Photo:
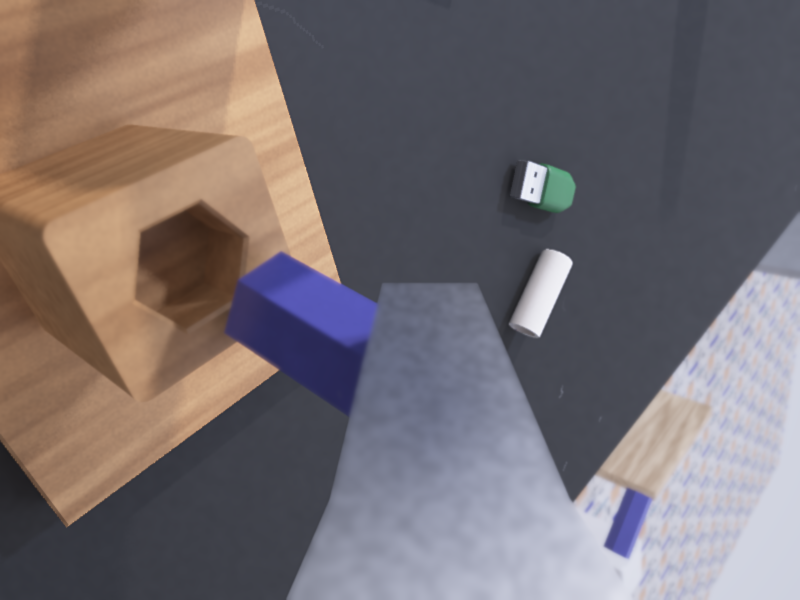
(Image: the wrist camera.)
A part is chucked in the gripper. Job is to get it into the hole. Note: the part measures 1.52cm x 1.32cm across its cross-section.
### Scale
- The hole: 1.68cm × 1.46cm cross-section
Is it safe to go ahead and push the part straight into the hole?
No. Swing the part's rear end 8° up in the image and 15° toward the camera, pivoting on its tip. Shift the part 0.6 mm up in the image and 9.8 mm toward the camera. Then push it straight in.
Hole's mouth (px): (194, 268)
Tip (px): (266, 301)
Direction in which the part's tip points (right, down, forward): [-0.79, -0.42, 0.44]
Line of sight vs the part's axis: 53°
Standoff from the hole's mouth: 4.0 mm
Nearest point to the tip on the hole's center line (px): (210, 274)
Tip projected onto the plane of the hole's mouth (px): (250, 295)
